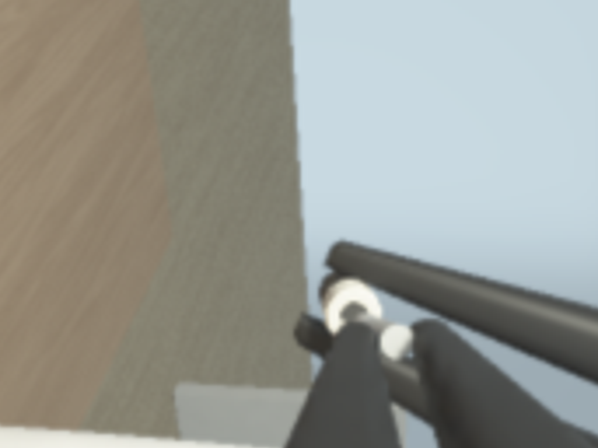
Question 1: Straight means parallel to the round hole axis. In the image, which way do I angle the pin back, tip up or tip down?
Tip up
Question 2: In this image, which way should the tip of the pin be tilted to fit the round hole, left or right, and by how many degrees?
Right, 5 degrees
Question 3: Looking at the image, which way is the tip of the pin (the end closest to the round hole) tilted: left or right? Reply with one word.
left
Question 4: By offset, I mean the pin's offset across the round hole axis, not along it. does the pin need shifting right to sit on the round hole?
no
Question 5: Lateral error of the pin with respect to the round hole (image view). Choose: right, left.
Right
